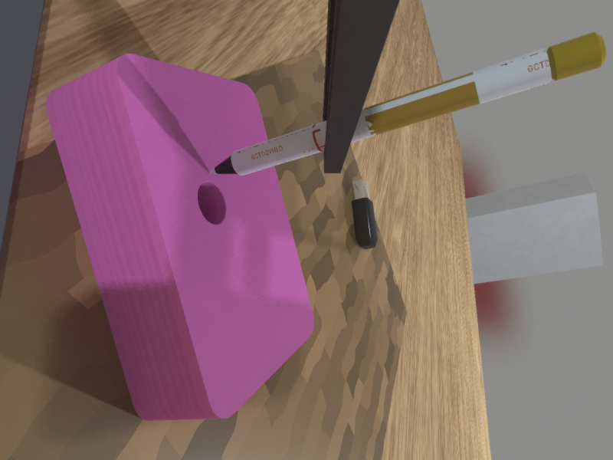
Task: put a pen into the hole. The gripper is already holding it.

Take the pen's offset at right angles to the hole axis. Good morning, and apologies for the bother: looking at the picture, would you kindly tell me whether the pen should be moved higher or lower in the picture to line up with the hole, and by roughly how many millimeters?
Lower, by 8.7 mm
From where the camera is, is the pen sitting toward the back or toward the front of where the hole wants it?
back
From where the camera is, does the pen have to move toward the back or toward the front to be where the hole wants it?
front
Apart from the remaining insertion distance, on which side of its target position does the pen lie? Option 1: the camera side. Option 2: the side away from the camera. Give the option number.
2
